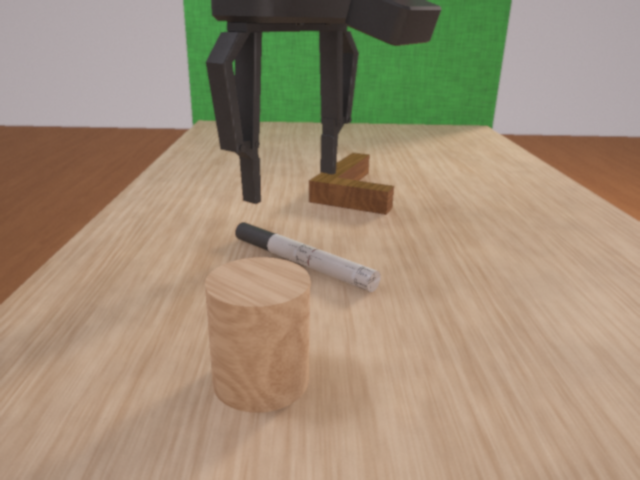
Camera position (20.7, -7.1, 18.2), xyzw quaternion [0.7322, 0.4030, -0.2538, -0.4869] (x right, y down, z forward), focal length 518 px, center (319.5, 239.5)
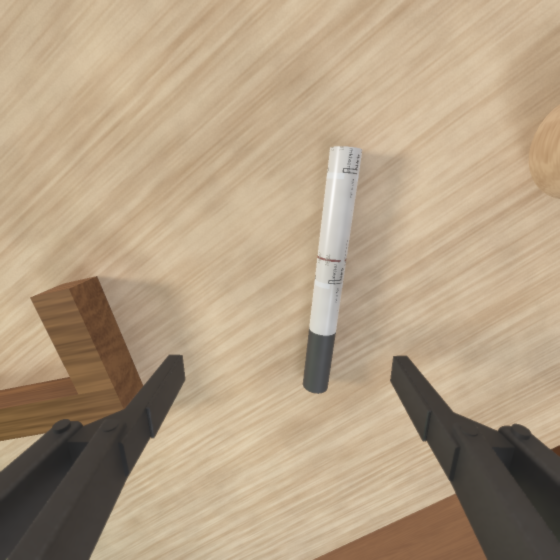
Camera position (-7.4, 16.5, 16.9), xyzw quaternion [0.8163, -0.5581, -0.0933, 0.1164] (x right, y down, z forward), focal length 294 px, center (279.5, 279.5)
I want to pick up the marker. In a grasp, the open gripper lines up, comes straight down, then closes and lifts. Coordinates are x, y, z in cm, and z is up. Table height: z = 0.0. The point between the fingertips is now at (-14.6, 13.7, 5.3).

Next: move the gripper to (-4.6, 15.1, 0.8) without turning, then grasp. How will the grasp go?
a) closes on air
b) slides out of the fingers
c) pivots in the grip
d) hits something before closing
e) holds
e

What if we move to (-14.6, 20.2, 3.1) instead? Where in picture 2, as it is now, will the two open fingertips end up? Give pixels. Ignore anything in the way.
(76, 300) and (260, 300)

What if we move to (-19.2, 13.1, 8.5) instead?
(140, 509) and (376, 513)

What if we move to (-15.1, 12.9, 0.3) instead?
(219, 330) and (370, 331)

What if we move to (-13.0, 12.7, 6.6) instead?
(208, 360) and (444, 362)

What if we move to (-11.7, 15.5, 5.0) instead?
(164, 294) and (383, 294)

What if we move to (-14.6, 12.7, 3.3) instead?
(214, 351) and (395, 352)
